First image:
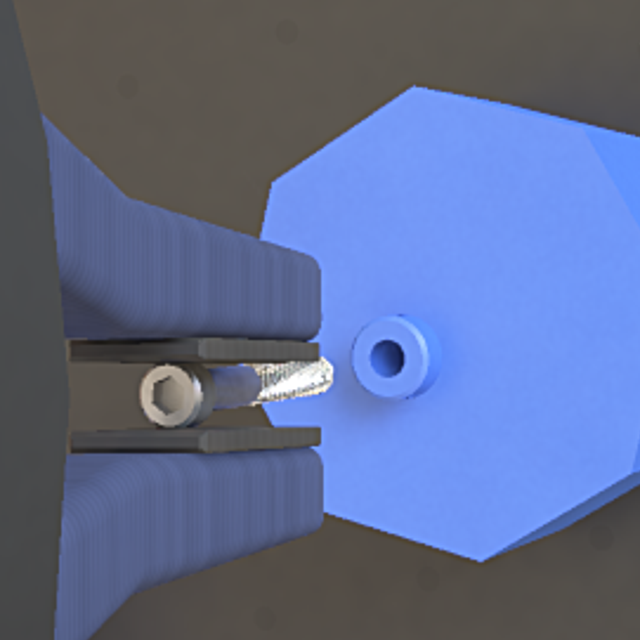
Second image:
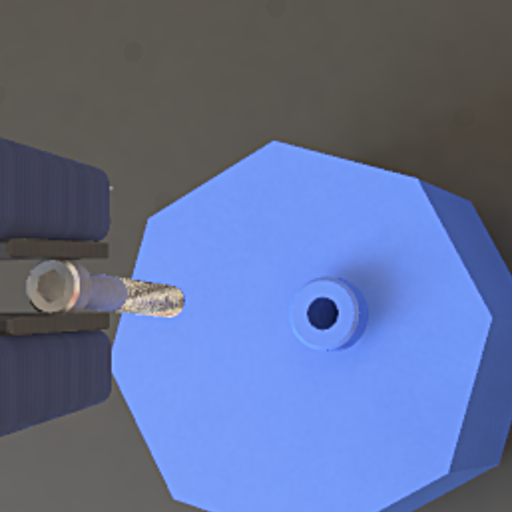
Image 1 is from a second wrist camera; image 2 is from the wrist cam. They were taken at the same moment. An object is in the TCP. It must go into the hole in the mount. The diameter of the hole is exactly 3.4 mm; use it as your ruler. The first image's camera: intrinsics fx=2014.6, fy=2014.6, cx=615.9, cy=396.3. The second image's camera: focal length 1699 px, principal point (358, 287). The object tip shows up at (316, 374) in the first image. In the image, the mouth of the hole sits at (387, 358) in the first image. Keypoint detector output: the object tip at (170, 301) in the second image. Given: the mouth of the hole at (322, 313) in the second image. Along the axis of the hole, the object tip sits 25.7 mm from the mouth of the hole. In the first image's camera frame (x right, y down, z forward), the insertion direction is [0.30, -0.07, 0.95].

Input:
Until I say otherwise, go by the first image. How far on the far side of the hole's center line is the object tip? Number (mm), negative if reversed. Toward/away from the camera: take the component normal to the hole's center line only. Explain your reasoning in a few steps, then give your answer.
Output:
The first image: tip at (316, 374), hole at (387, 358)
The second image: tip at (170, 301), hole at (322, 313)
Let g be the gap along the axis, d the offset away from the first image's camera, and s the offset downward in the first image
s ≈ 0.6 mm
In the first image it looks 5.5 mm out along the axis: 0.41 g + 0.91 d = 5.5
In the second image it looks 13.7 mm out along the axis: 0.33 g - 0.92 d + 0.21 s = 13.7
Solving: g = 25.7 mm, d = -5.5 mm
Final answer: -5.5
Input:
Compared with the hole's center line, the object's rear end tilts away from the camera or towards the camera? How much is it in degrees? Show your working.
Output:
If it were straight, the object would be seen about 26° from end-on
It's seen about 26° from end-on
Its rear end leans 26 - 26 = 0°
Final answer: 0°
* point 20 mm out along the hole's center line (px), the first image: (285, 371)
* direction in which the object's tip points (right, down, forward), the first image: [0.30, -0.07, 0.95]
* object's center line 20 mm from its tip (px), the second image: (64, 287)
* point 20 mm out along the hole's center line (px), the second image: (251, 304)
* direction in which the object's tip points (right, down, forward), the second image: [0.31, 0.06, 0.95]
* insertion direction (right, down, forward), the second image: [0.31, 0.06, 0.95]
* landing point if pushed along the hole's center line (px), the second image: (272, 313)
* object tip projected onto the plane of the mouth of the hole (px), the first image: (444, 357)
